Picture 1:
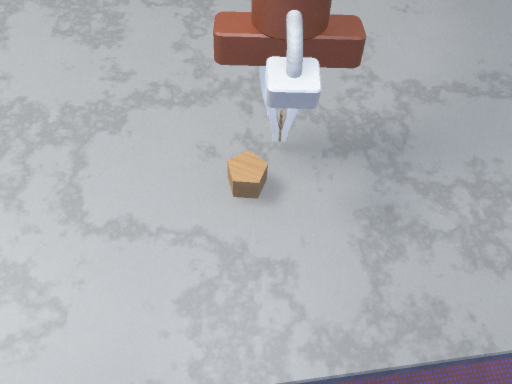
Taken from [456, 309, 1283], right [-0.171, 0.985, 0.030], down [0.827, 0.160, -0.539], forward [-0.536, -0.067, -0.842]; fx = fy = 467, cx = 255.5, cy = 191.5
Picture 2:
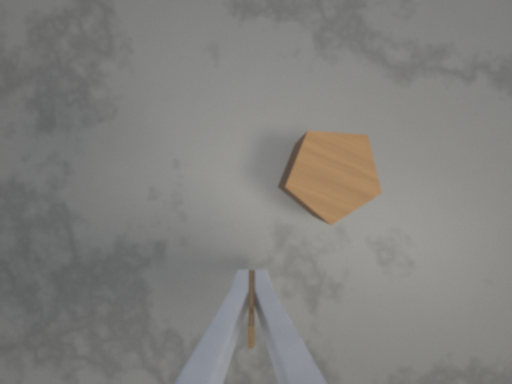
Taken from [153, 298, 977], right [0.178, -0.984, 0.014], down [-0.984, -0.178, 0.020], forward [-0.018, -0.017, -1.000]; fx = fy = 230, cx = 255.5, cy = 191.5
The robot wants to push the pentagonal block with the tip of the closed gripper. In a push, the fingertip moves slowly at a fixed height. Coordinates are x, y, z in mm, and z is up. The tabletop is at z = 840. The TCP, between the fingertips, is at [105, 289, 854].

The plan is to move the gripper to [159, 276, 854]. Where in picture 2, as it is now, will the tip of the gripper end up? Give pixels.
[294, 182]

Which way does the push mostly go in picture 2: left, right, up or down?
up

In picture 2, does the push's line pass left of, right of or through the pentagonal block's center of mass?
Left of it

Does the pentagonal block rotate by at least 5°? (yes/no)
yes
